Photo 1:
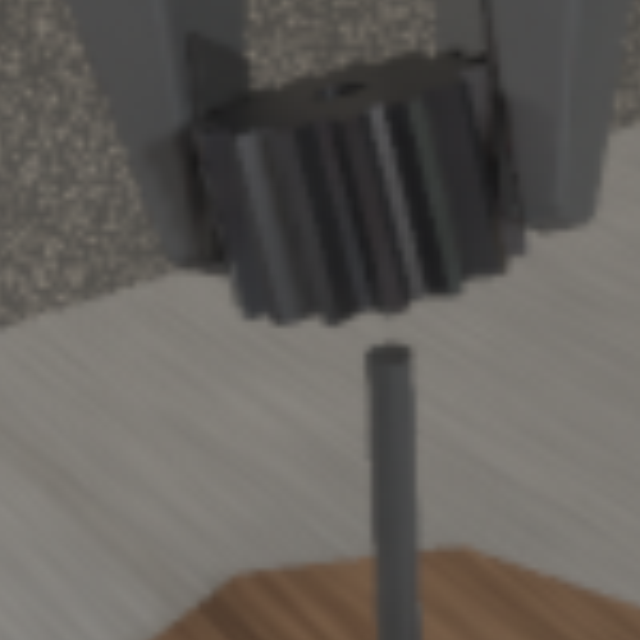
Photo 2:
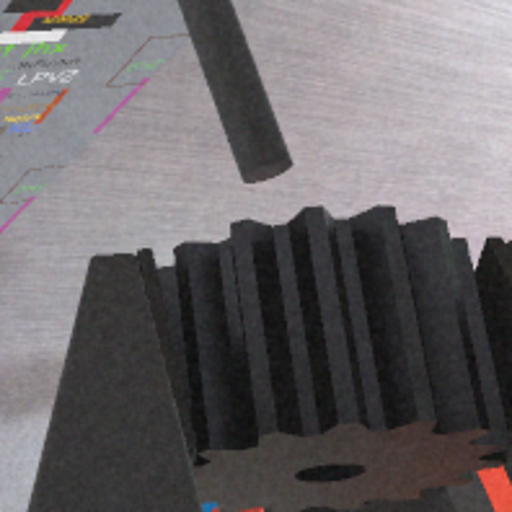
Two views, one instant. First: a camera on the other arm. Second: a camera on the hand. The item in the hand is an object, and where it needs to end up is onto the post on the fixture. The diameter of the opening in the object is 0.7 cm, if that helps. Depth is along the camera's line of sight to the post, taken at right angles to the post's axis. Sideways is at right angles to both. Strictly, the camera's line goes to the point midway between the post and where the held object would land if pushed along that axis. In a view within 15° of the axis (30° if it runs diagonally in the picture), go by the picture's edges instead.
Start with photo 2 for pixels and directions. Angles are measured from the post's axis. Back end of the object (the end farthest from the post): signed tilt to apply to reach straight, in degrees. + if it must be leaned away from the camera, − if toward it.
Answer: 10°
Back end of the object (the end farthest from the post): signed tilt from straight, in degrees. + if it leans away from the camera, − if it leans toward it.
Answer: -10°
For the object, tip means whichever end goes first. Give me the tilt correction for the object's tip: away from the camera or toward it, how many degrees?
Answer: Toward the camera, 10°
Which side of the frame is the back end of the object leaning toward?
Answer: Left
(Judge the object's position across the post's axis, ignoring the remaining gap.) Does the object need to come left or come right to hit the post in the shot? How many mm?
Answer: Right, 1 mm
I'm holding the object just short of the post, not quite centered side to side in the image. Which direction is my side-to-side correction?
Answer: Rightward.
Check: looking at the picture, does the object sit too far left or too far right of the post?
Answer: Too far left
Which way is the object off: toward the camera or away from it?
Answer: Away from the camera, 2 mm.
